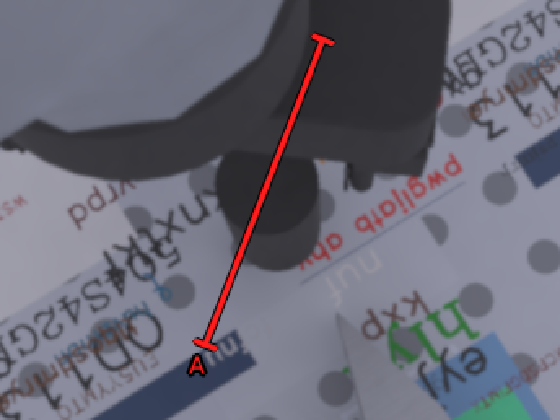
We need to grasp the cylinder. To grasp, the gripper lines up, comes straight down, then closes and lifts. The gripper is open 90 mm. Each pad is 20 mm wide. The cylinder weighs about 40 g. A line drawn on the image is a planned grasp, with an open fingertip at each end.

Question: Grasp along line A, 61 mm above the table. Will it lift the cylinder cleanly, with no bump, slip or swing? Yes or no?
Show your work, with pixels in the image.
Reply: Open fingertips: [205, 344] and [322, 39]
Way in: clear.
The fingers overlap it by 13 mm from their tips.
Width at the pads: 27 mm
Once gripped, the pads press on it head-on.
Weight: about 40 g
Center of mass: [272, 207], 1 mm horizontally from the middle of where it's gripped
The pads can hold that.
Answer: Yes
